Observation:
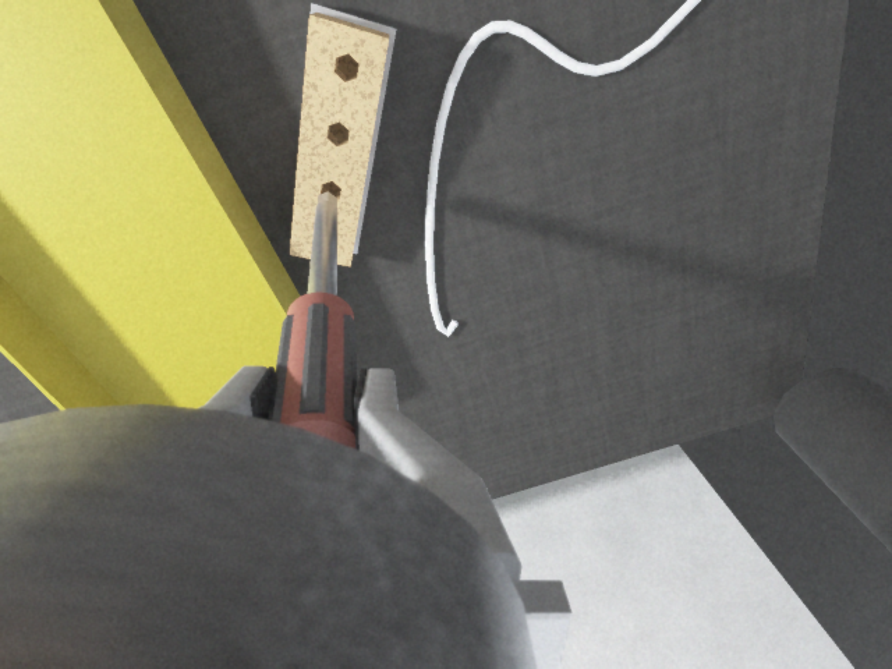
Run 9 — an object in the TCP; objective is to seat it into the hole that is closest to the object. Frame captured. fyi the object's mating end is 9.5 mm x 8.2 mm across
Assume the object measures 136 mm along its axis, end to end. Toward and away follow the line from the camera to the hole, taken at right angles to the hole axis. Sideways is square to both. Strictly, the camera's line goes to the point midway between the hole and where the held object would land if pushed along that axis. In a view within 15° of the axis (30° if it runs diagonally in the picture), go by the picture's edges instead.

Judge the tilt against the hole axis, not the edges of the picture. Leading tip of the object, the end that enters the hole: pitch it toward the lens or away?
Away
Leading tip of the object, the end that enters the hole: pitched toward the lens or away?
Toward the lens
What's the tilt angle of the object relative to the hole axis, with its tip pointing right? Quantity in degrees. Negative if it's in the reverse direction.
-6
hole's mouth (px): (330, 191)
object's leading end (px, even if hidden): (327, 201)
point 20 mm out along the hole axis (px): (325, 208)
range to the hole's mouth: 23.4 cm
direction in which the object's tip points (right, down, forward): [-0.15, -0.66, 0.74]
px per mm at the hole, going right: 2.3
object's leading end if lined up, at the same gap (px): (327, 201)
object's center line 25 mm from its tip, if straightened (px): (319, 224)
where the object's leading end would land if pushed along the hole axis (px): (330, 191)
